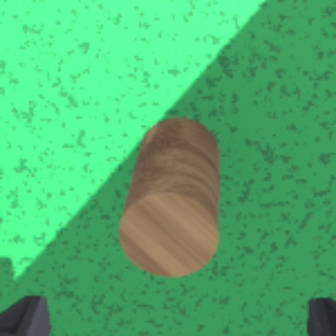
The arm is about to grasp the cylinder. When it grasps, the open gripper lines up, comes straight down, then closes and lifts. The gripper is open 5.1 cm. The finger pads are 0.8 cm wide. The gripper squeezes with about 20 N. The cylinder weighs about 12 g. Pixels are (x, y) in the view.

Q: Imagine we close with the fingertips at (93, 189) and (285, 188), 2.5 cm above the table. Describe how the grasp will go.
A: It's held firmly, and lifts cleanly.
